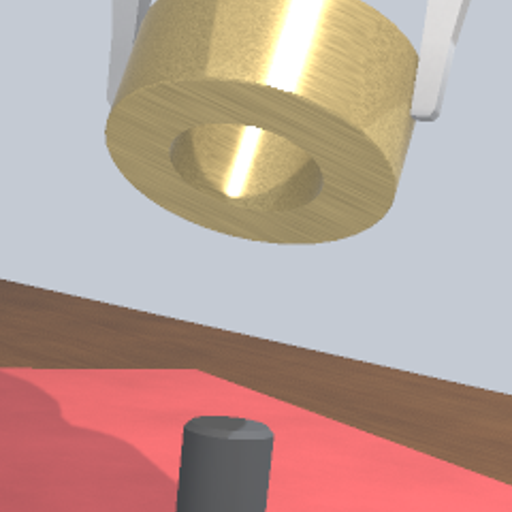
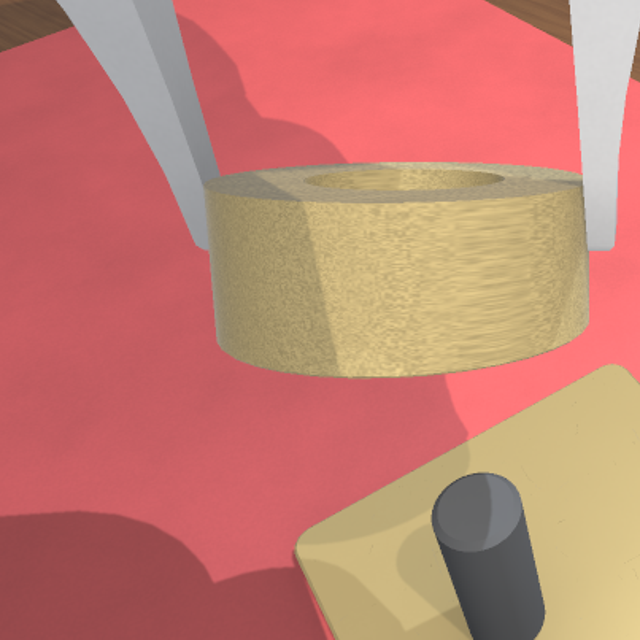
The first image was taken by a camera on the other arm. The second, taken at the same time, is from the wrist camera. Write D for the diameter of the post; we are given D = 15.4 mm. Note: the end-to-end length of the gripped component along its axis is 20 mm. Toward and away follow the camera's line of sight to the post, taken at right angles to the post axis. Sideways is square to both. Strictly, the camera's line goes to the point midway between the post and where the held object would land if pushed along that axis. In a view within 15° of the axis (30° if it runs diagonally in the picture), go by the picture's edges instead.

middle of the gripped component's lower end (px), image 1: (245, 169)
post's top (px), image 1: (229, 423)
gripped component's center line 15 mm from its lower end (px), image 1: (268, 95)
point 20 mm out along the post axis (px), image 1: (241, 308)
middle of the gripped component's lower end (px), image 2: (412, 322)
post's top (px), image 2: (475, 507)
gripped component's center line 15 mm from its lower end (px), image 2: (408, 216)
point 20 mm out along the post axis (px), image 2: (456, 438)
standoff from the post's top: 43.0 mm
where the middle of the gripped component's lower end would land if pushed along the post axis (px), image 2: (462, 490)
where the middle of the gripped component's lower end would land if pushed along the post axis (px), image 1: (220, 418)
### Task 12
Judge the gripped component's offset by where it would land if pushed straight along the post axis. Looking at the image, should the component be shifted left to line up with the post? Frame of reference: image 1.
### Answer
No
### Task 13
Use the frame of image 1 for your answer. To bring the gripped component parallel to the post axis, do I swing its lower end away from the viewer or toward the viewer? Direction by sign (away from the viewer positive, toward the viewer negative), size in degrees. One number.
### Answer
31
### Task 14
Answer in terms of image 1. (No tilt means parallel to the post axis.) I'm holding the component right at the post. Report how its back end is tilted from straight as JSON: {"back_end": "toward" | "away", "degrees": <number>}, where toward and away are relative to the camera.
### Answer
{"back_end": "away", "degrees": 31}
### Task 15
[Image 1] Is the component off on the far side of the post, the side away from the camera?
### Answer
Yes
